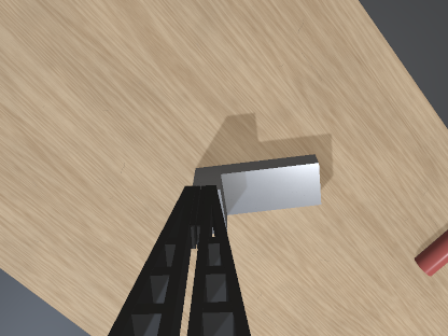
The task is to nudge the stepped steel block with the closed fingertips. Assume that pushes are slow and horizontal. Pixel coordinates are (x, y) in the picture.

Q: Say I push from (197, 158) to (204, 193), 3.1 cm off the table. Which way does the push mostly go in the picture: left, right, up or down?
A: down

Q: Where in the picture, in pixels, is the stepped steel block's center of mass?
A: (247, 190)

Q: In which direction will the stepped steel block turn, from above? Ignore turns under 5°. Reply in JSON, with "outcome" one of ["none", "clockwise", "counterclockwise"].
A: {"outcome": "counterclockwise"}
